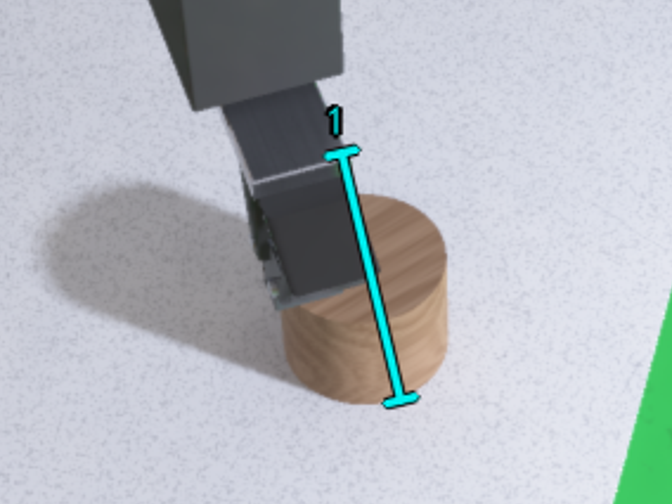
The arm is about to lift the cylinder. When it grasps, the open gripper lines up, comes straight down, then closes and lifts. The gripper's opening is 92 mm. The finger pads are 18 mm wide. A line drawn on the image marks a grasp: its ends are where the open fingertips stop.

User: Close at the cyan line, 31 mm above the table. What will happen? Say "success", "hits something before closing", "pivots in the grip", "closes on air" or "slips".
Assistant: success
